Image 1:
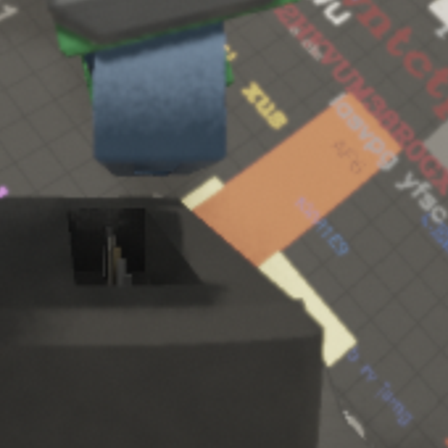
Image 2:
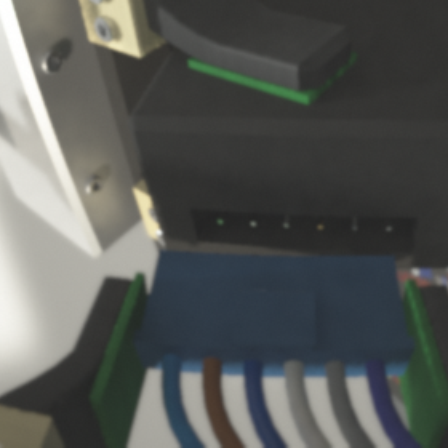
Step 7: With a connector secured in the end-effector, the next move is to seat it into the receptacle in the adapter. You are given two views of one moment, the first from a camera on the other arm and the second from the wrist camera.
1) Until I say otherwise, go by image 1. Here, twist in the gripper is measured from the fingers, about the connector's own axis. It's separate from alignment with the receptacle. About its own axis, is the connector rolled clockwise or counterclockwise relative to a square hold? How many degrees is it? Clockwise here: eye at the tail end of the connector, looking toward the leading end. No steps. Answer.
0.0°
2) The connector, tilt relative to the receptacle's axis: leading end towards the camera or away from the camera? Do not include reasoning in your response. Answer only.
Towards
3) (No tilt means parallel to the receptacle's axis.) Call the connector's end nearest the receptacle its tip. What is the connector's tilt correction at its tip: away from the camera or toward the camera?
The tip needs 7.1° away from the camera.
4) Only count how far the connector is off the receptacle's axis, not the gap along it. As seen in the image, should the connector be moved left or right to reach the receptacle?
Left
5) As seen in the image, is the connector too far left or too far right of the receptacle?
Too far right
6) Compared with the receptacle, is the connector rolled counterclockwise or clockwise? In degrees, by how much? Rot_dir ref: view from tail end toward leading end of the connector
5.5° clockwise
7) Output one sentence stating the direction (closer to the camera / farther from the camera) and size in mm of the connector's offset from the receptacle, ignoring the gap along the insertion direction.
The connector is 3.6 mm closer to the camera.
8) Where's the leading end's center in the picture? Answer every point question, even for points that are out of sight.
[153, 170]
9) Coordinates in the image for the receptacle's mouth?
[118, 237]
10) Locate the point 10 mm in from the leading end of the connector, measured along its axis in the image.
[154, 56]
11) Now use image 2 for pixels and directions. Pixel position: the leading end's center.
[276, 269]
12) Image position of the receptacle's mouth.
[302, 232]
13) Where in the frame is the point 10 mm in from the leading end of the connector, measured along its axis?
[274, 318]
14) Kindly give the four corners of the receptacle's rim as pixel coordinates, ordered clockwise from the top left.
[189, 208], [418, 217], [413, 251], [198, 241]
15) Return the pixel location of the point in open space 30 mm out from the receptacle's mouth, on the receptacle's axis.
[277, 388]
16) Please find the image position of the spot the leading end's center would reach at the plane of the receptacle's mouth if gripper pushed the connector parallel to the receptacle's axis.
[281, 241]
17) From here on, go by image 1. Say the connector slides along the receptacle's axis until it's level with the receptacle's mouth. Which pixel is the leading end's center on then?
[152, 244]
